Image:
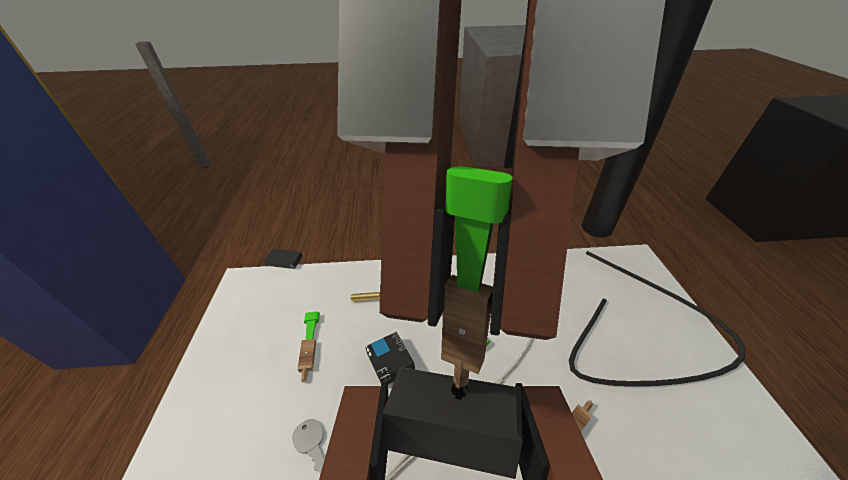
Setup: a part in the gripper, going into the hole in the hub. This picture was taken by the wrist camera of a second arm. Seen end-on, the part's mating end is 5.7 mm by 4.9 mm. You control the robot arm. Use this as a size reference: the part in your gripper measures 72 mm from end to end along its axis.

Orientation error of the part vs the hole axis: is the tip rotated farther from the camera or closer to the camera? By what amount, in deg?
3.8 deg farther
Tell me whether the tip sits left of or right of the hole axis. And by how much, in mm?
0.2 mm right
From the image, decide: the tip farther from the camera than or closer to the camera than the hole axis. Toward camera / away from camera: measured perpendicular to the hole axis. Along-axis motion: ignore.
farther
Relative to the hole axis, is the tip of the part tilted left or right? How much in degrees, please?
1.4 deg left
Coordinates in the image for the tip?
(460, 381)
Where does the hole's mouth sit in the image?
(459, 389)
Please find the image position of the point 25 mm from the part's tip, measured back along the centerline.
(465, 326)
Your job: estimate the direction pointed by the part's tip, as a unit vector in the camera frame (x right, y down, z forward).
[0.00, 0.86, 0.51]
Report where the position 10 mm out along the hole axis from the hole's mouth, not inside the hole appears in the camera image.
(461, 367)
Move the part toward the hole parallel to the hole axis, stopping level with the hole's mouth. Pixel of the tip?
(460, 385)
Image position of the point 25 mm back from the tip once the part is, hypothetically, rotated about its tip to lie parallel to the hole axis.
(463, 322)
